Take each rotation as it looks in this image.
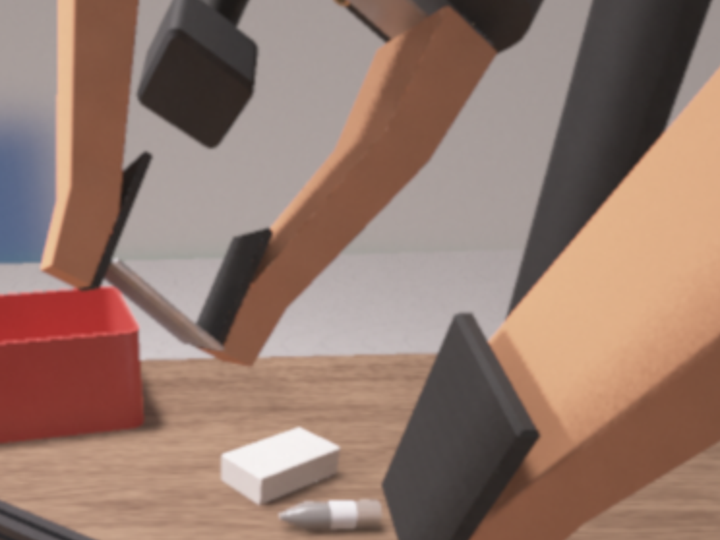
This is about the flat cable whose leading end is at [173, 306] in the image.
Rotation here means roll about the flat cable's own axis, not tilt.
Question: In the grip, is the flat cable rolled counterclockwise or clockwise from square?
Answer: Clockwise
